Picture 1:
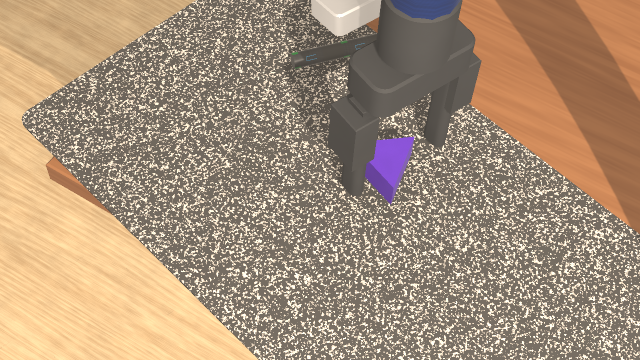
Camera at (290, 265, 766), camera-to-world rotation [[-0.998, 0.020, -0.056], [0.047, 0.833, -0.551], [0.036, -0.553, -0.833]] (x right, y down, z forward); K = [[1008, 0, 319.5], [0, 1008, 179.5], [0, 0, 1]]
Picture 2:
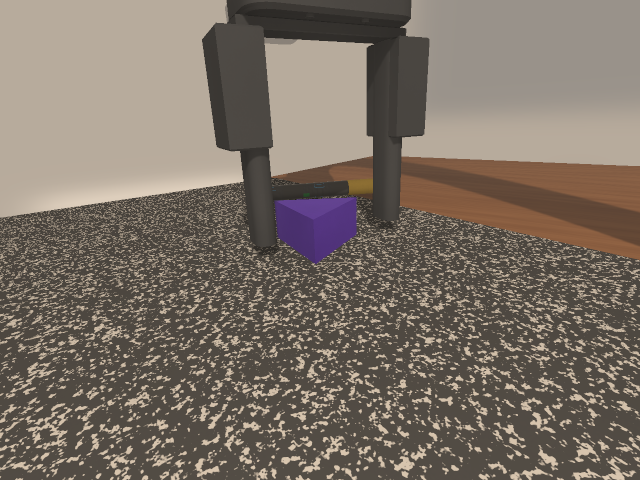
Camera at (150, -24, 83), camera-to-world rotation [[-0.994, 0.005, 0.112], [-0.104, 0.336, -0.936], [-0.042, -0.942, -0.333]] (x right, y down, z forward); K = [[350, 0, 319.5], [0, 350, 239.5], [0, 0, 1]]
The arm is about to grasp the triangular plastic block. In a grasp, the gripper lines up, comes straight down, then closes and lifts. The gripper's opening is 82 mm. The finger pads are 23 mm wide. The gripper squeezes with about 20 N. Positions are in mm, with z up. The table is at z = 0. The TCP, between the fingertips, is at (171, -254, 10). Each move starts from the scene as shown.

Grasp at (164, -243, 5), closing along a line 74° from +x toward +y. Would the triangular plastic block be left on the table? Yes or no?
No

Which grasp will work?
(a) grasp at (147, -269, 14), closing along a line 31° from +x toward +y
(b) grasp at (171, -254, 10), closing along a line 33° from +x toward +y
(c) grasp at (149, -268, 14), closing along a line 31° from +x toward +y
(b)

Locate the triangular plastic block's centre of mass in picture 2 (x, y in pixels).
(315, 224)
